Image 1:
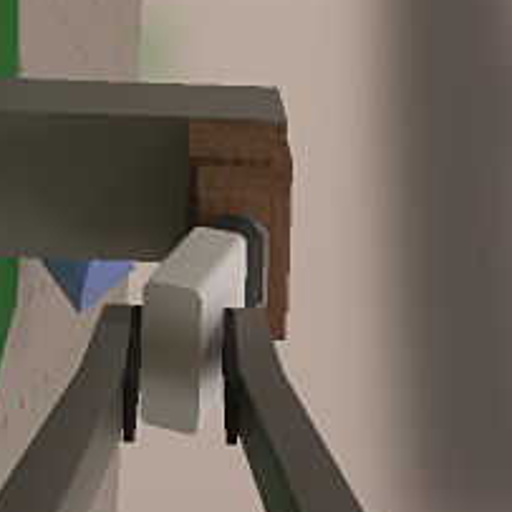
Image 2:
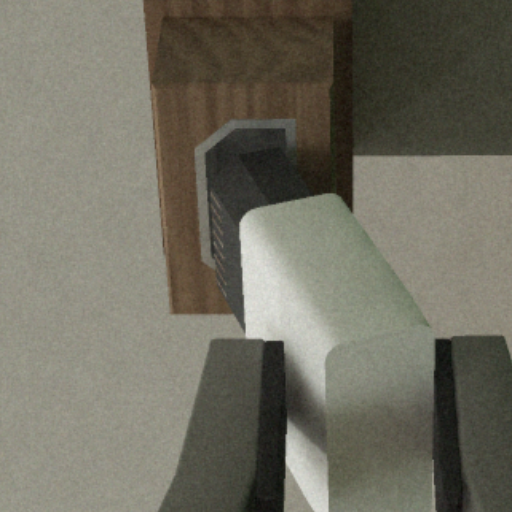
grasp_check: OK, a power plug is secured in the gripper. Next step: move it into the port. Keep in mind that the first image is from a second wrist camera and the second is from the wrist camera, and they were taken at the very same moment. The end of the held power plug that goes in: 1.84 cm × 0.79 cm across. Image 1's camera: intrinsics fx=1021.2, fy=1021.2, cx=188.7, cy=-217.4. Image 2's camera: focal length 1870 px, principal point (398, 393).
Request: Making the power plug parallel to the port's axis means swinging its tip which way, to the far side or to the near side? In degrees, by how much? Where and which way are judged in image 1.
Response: Near side, 3°

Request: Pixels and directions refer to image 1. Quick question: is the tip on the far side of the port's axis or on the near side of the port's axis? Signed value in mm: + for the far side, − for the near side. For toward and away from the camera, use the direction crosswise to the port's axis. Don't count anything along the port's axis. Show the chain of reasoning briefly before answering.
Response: Image 1: tip at (242, 262), port at (241, 267)
Image 2: tip at (247, 226), port at (248, 205)
Let g be the gap along the axis, d the offset away from image 1's camera, and s the offset to the right in image 1
s ≈ 0.3 mm
In image 1 it looks -0.9 mm out along the axis: 0.41 g + 0.91 d = -0.9
In image 2 it looks 2.2 mm out along the axis: 0.53 g - 0.83 d + 0.2 s = 2.2
Solving: g = 1.5 mm, d = -1.6 mm
Answer: -1.6

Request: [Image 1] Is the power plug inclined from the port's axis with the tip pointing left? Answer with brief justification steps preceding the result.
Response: Tip at (242, 262)
30 mm back along its center line: (189, 332)
If it were straight, that would be at (250, 340)
The difference has a component of 60.4 px left
At about 5.79 px/mm, that's 60.4 / 5.79 = 10.4 mm
Its back end leans asin(10.4 / 30) = 20° that way, so its tip points right
Answer: No

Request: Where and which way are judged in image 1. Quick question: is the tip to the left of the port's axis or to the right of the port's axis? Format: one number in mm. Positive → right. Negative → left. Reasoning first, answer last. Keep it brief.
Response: Tip at (242, 262), port at (241, 267)
Gap along the axis ≈ 1.5 mm
Pushed straight in, it lands at (242, 258)
Its miss has a component of 1.5 px right
Scale that way ≈ 4.94 px/mm
Offset = 1.5 / 4.94 = 0.3 mm
Answer: 0.3
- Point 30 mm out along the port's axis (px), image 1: (249, 345)
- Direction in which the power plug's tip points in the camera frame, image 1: [0.36, 0.03, 0.93]
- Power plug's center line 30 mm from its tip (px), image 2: (346, 383)
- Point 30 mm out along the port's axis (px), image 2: (235, 372)
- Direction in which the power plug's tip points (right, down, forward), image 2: [-0.37, -0.57, 0.73]
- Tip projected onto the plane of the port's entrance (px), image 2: (248, 219)
